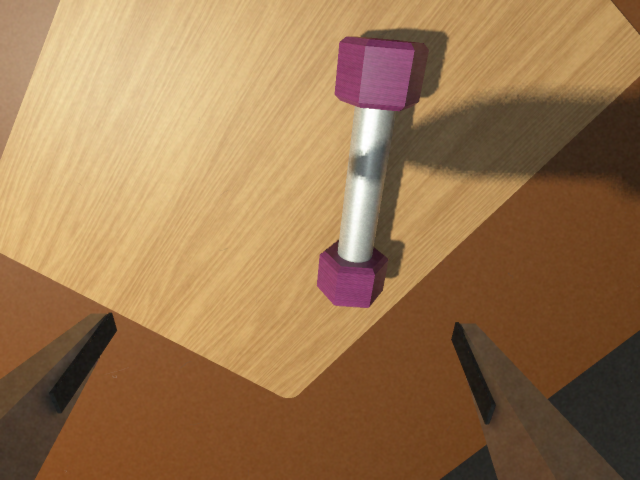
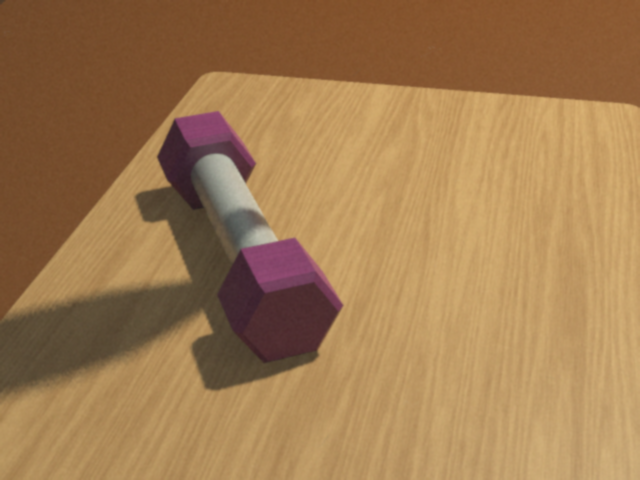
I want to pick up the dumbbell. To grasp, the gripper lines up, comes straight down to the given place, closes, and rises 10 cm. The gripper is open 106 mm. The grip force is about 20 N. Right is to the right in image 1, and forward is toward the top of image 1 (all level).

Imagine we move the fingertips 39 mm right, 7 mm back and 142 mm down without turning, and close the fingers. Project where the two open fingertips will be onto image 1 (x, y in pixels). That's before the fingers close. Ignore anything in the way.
[282, 182] and [448, 187]

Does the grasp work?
Yes.
